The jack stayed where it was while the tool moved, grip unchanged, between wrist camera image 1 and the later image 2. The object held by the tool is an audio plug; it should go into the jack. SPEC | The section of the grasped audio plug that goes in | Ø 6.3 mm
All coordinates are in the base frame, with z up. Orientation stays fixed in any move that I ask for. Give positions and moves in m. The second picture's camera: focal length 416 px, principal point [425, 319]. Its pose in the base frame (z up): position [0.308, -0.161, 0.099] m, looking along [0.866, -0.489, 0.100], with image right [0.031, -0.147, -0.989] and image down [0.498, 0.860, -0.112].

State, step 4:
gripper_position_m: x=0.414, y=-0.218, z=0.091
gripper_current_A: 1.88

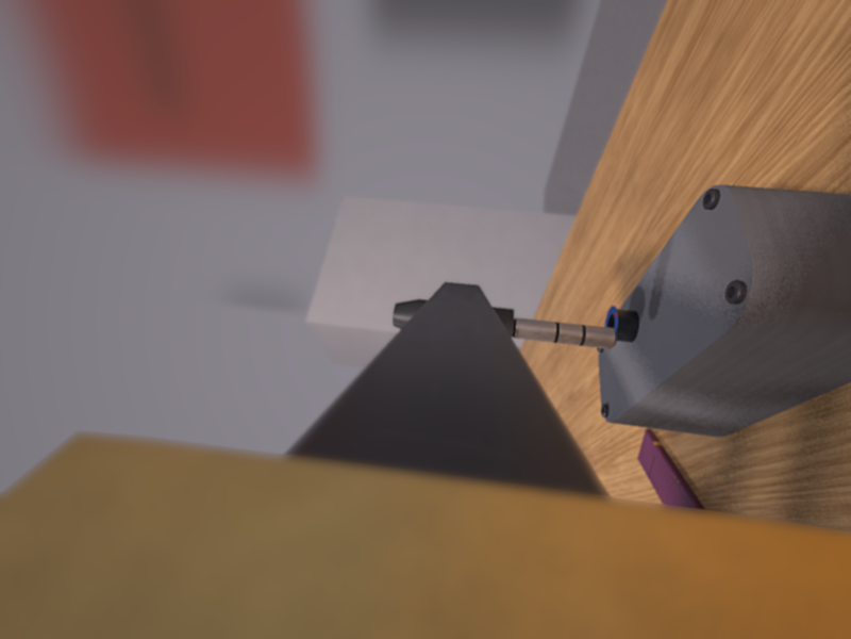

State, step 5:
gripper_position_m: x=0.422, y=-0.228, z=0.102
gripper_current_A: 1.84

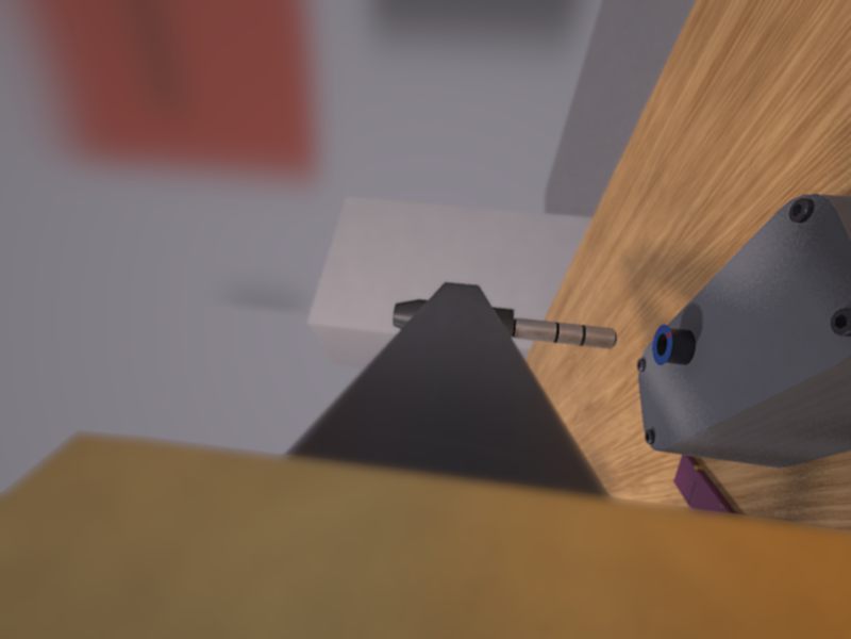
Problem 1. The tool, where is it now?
x=0.422, y=-0.228, z=0.102
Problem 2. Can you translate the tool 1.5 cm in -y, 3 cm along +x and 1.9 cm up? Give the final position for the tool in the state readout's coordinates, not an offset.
x=0.452, y=-0.243, z=0.121
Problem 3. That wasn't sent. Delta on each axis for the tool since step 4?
x=0.008, y=-0.010, z=0.011
